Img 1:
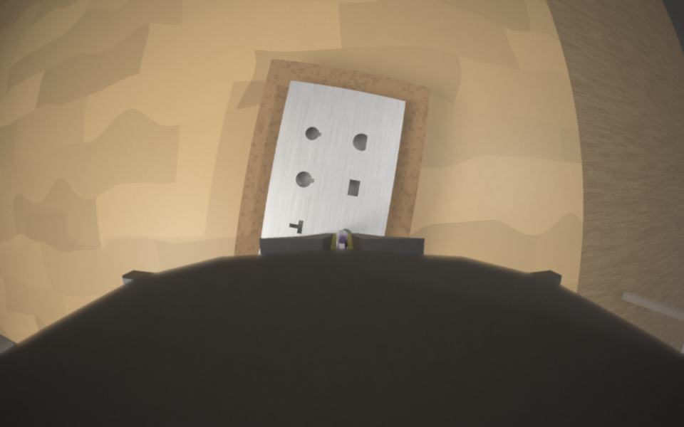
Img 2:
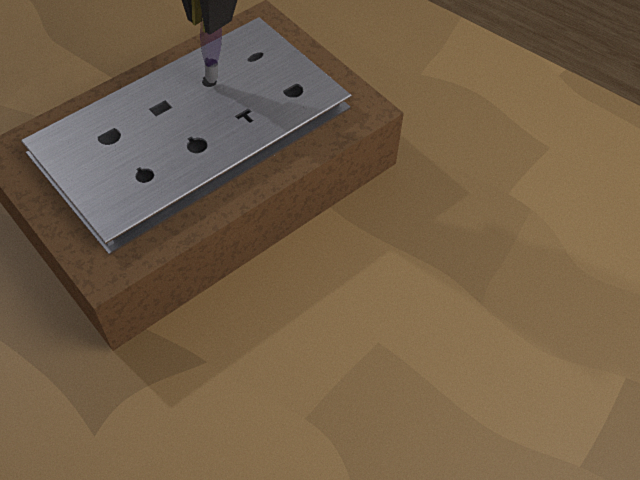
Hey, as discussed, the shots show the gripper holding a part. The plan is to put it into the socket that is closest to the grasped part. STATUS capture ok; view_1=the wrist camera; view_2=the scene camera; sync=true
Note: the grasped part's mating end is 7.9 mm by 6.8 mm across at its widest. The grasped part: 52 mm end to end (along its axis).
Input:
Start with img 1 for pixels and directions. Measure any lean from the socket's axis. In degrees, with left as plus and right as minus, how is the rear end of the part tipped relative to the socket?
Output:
+3.2°

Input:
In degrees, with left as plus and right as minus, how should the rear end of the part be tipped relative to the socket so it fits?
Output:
-3.2°

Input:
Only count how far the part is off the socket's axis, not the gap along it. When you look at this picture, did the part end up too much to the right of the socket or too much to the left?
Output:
left

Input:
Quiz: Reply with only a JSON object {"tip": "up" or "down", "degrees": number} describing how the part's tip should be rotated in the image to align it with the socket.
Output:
{"tip": "down", "degrees": 4.0}

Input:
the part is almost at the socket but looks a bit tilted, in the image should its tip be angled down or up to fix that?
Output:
its tip should be angled down.

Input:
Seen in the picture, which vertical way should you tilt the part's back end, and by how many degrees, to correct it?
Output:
Up, 4.0°
